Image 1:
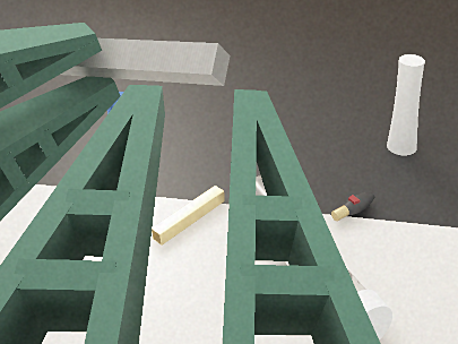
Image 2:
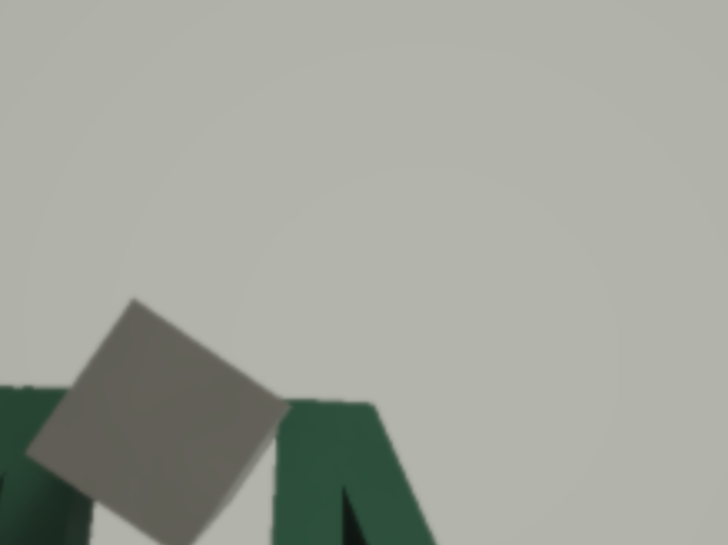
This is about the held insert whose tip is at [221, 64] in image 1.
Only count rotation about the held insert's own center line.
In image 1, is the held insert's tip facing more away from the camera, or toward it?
Toward

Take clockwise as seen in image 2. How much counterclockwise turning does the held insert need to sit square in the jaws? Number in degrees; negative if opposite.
31.7
